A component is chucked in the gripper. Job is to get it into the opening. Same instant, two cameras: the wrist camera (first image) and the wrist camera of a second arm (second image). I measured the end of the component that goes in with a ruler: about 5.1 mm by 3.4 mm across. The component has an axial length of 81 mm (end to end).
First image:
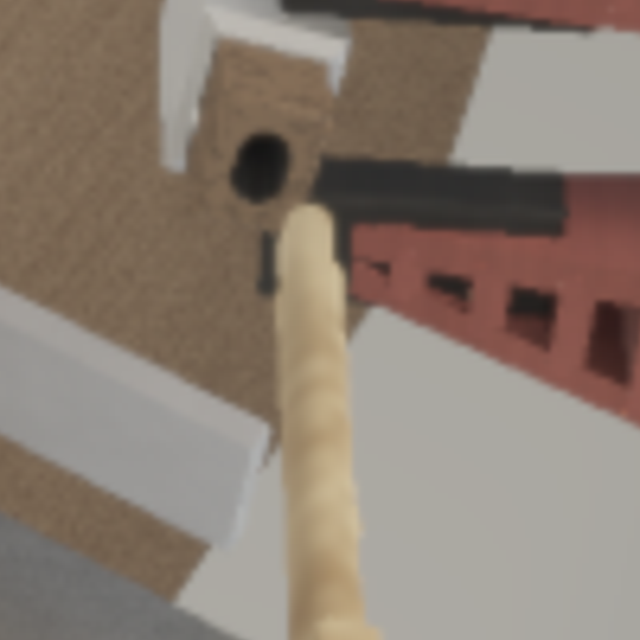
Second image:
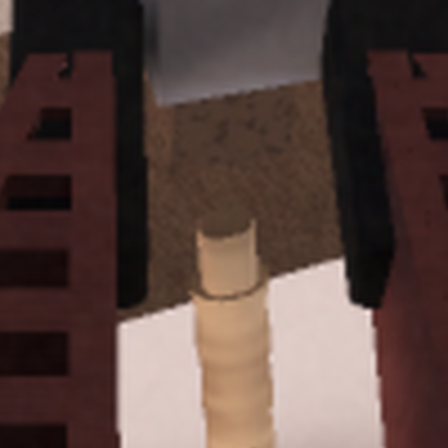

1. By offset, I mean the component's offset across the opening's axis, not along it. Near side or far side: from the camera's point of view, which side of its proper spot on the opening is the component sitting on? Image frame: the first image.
Far side
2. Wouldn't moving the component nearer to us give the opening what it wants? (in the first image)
Yes
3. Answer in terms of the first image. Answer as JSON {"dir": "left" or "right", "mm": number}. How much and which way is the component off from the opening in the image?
{"dir": "right", "mm": 3}
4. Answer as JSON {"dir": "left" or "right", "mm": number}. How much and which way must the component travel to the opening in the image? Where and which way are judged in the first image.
{"dir": "left", "mm": 3}
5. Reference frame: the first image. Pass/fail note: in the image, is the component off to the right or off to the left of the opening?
Off to the right
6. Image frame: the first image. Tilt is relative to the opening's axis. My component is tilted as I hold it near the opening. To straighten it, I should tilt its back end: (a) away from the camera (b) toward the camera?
b
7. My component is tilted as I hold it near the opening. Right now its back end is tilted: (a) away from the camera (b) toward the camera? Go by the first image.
a
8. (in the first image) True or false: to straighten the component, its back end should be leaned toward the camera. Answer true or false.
true
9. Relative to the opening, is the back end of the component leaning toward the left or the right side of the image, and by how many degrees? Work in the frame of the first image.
Toward the left side, 2 degrees
